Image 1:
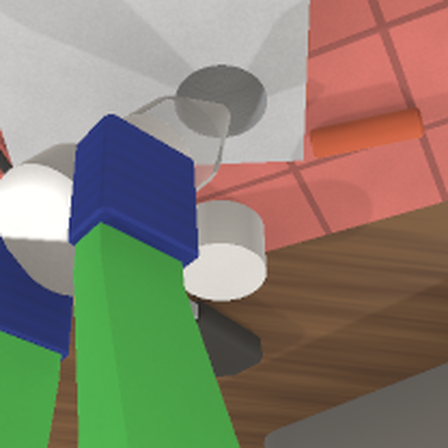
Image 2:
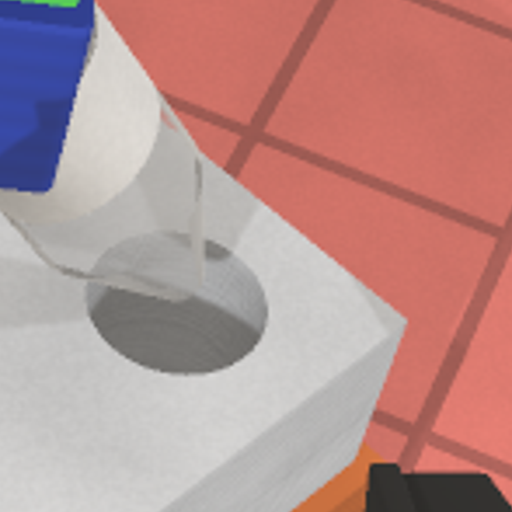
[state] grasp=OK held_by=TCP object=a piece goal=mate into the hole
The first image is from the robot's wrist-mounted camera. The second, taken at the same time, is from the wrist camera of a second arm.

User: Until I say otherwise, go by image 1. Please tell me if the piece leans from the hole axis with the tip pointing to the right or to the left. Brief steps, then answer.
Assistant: Tip at (220, 114)
50 mm back along its center line: (82, 209)
If it were straight, that would be at (220, 297)
The difference has a component of 135.2 px to the left
At about 5.76 px/mm, that's 135.2 / 5.76 = 23.5 mm
Its tail end leans asin(23.5 / 50) = 28° that way, so its tip points to the right
Final answer: Right
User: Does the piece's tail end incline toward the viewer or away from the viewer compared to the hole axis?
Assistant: Toward
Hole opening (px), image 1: (220, 103)
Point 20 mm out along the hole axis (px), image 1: (221, 164)
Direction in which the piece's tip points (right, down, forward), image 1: [0.54, -0.41, 0.74]
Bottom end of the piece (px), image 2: (182, 281)
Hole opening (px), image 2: (176, 301)
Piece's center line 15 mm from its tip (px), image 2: (126, 210)
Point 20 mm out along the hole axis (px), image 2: (207, 180)
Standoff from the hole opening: 3.8 mm
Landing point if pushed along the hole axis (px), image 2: (176, 303)
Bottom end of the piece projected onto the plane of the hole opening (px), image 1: (220, 103)
